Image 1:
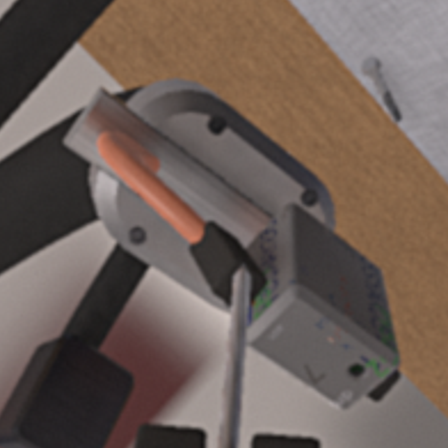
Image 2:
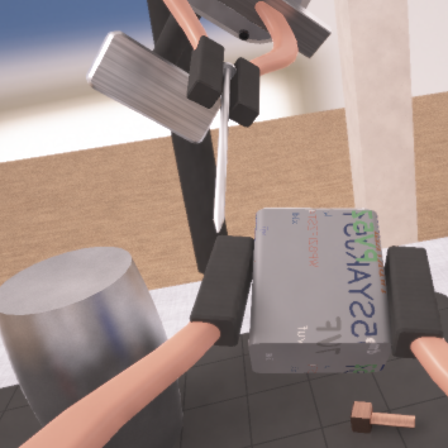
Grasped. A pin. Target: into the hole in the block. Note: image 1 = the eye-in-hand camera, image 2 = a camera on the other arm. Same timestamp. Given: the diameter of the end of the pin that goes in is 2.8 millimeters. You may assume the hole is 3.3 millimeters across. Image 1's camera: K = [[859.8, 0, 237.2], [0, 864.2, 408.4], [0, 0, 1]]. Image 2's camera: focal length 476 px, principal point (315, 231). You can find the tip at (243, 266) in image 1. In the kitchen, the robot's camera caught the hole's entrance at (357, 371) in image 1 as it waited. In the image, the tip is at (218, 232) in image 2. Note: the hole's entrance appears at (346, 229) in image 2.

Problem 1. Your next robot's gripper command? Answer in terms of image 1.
Swing the pin's rear end 3° to the far side, pivoting on its tip. Move the pin 19 mm right and 26 mm to the far side. Then guide it straight in.
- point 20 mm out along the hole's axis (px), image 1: (367, 442)
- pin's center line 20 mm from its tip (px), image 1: (238, 329)
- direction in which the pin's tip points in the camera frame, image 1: [0.04, -0.61, 0.79]
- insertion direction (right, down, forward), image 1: [0.02, -0.64, 0.76]
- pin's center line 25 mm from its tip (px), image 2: (222, 162)
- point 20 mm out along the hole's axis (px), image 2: (341, 169)
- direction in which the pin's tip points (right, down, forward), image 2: [0.08, 0.81, -0.58]
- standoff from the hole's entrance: 2 mm
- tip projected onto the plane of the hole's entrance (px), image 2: (217, 239)
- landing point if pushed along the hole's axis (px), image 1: (243, 260)
